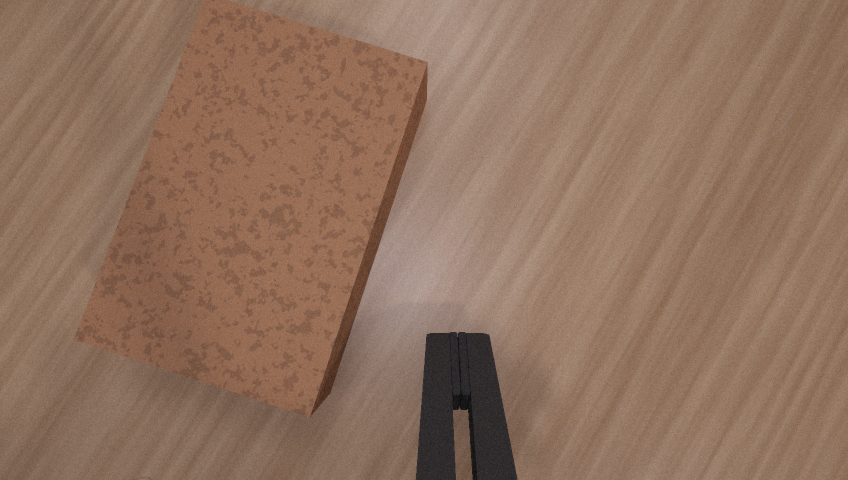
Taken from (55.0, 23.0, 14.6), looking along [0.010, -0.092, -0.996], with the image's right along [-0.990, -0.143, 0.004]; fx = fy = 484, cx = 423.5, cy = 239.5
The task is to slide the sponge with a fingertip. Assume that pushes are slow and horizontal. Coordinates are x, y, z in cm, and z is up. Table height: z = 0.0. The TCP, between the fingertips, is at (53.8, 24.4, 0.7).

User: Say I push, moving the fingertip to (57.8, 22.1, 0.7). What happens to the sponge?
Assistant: It slides along with almost no turn.
